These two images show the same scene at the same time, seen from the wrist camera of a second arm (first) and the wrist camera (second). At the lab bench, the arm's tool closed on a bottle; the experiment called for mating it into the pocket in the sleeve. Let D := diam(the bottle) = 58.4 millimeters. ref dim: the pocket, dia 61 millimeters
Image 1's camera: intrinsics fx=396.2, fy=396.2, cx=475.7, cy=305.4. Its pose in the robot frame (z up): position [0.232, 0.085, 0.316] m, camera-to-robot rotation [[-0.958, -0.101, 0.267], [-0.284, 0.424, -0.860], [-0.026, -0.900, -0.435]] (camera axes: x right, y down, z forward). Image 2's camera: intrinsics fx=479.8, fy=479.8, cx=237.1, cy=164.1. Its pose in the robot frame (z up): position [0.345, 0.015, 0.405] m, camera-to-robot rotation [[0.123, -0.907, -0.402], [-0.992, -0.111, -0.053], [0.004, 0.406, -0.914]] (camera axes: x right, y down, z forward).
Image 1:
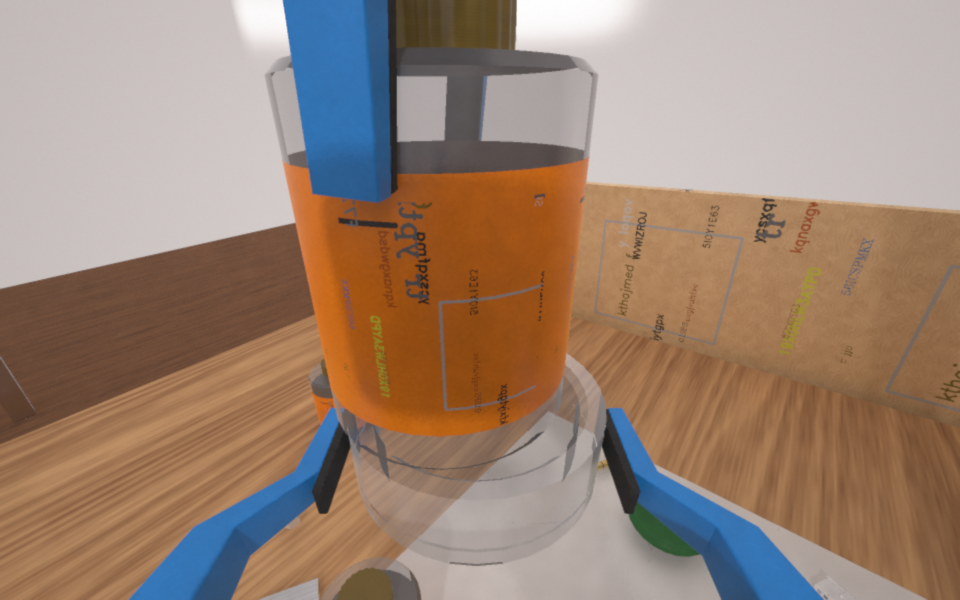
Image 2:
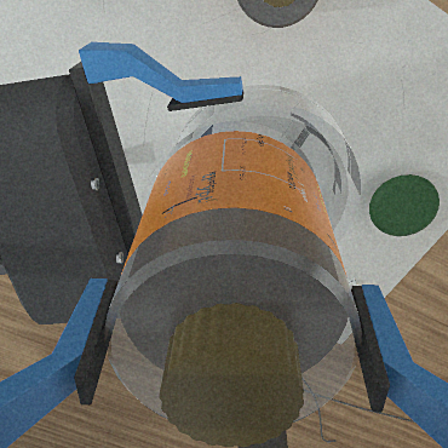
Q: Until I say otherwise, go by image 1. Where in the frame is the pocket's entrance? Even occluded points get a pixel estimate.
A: (476, 390)
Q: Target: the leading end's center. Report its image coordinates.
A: (450, 385)
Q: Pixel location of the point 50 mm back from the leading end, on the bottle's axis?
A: (441, 195)
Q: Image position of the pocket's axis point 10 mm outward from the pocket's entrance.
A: (476, 362)
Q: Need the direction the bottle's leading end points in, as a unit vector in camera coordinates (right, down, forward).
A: [0.01, 0.89, 0.45]
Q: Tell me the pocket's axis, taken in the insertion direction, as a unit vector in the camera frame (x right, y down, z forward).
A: [0.00, 0.90, 0.44]
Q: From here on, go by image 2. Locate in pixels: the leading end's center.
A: (236, 195)
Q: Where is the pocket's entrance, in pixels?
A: (263, 196)
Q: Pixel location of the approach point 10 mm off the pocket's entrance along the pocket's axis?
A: (264, 209)
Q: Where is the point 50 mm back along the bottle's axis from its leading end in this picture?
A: (234, 285)
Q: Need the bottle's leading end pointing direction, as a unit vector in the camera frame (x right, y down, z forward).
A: [0.01, -0.43, 0.90]
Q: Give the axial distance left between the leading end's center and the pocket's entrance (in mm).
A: 8.9 mm
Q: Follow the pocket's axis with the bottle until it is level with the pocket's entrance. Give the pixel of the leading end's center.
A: (236, 183)
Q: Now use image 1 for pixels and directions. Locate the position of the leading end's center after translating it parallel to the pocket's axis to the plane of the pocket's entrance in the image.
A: (451, 411)
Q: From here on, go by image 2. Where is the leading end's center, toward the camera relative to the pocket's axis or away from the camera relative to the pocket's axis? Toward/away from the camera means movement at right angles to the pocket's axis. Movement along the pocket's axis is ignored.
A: toward
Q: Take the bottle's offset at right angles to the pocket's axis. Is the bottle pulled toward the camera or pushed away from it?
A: pulled
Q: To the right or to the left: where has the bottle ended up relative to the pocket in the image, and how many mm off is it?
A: To the left, 10.0 mm
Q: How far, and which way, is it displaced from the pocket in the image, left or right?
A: 10.0 mm left
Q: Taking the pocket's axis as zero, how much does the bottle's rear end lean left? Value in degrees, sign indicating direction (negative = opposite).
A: 1
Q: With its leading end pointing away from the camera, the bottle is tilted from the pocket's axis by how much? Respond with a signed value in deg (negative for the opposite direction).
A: 0
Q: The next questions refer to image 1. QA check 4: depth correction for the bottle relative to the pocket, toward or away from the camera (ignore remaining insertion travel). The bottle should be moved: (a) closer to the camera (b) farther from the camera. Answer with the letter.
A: b
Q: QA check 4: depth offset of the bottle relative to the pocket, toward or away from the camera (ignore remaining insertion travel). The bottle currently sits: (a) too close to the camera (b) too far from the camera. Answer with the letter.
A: a
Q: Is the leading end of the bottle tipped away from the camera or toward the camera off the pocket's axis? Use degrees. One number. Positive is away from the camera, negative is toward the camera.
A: 1
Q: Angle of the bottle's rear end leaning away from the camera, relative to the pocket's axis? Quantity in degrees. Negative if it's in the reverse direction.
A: -1
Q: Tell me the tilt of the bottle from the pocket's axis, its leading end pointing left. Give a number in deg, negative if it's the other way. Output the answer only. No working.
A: 0
